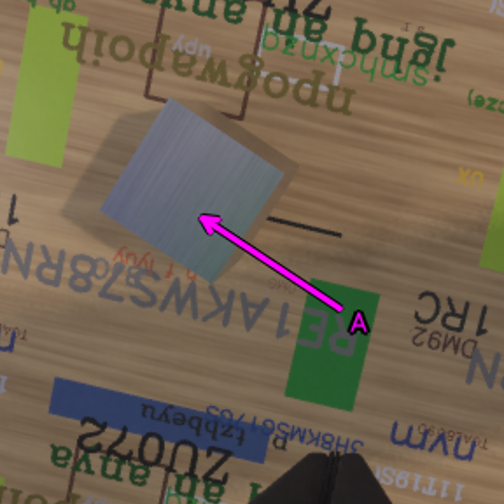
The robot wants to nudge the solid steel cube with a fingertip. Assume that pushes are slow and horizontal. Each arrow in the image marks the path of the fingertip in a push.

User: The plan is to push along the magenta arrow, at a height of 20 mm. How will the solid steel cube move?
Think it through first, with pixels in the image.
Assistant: The push goes from (339, 308) to (202, 218).
In the image, it goes mostly left.
The center of mass is at (207, 186).
The push's line passes below the center of mass.
Pushing left, below the center of mass, turns it clockwise.
Answer: It slides, and turns clockwise by about 30° (seen from above).
